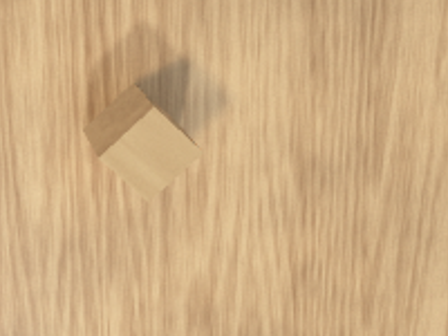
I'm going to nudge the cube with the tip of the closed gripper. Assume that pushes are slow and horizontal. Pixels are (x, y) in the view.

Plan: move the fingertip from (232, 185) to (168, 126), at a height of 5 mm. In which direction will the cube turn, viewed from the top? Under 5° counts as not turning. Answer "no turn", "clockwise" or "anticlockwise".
anticlockwise
